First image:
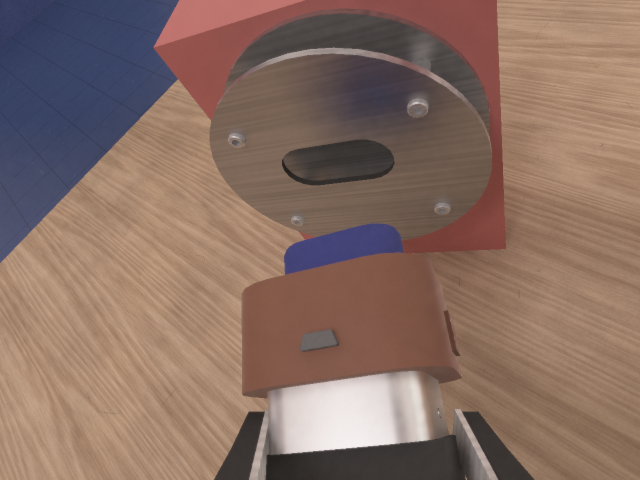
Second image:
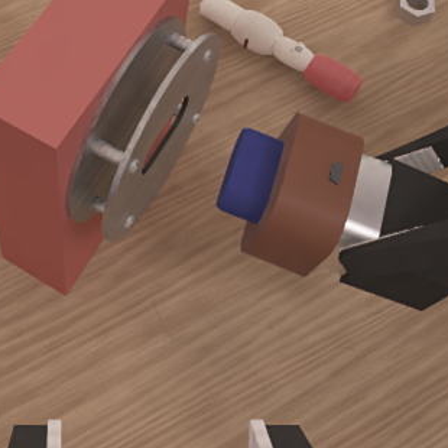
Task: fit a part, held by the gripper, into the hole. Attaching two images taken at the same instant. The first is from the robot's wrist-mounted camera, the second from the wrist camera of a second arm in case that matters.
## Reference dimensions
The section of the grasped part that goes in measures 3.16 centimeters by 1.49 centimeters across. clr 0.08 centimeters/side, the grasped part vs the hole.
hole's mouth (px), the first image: (336, 164)
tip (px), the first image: (340, 243)
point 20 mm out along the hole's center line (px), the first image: (325, 223)
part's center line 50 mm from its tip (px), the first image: (365, 456)
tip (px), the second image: (230, 166)
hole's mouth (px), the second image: (165, 134)
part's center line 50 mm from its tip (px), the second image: (371, 222)
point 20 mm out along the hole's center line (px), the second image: (218, 161)
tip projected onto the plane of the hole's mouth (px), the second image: (169, 134)
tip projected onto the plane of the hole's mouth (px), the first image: (351, 173)
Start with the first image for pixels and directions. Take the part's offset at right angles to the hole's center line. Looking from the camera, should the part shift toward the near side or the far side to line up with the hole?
Near side
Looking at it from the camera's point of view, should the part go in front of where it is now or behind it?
front
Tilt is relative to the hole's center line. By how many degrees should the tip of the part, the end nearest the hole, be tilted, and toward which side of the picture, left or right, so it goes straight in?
14° to the right
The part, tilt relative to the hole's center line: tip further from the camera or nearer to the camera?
nearer
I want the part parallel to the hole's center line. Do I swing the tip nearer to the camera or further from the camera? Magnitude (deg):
further, 3°
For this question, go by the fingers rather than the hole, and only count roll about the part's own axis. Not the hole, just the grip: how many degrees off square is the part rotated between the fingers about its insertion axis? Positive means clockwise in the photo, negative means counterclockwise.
-22°
